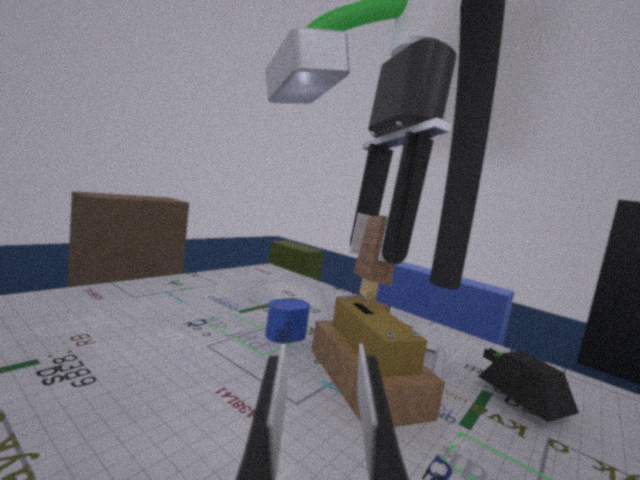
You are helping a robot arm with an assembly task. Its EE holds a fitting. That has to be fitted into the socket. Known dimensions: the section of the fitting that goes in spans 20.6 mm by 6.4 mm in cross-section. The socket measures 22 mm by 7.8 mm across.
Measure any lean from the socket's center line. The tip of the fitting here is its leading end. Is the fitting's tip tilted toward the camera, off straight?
Yes.
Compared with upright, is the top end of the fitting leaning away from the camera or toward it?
away
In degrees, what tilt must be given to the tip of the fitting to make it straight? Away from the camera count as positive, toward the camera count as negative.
+9°
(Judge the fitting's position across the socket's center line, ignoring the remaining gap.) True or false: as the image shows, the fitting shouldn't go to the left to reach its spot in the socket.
False
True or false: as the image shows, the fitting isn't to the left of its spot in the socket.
True
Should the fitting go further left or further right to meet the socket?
left
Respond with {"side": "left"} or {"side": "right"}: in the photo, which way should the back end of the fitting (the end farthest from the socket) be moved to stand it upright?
{"side": "left"}
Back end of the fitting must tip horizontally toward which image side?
Left
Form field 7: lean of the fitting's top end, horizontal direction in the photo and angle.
Right, 3°
